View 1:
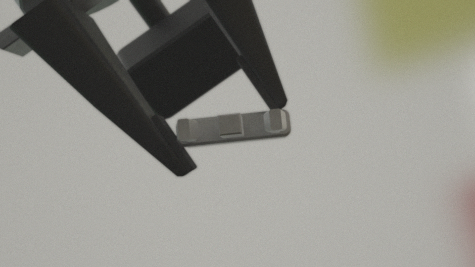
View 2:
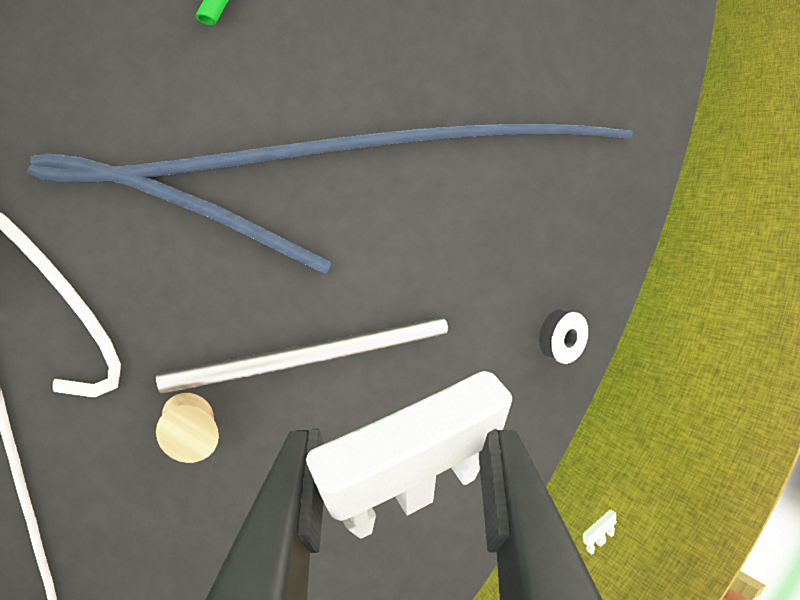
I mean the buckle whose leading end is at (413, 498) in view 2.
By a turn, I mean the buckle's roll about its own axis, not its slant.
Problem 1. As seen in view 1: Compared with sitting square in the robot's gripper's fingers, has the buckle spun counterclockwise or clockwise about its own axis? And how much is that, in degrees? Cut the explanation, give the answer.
clockwise, 29°

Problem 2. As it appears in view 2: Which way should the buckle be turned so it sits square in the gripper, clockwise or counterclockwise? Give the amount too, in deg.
clockwise, 29°

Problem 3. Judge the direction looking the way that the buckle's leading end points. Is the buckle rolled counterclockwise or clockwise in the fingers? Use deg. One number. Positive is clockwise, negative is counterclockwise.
-29
